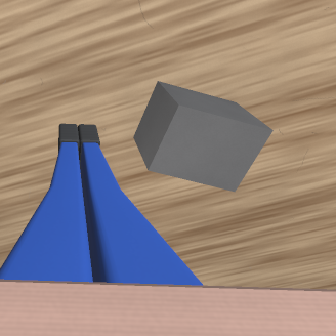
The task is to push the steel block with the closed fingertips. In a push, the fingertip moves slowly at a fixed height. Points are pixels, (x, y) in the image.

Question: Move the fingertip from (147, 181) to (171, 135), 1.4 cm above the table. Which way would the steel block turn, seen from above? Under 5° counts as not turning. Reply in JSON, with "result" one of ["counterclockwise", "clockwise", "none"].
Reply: {"result": "clockwise"}
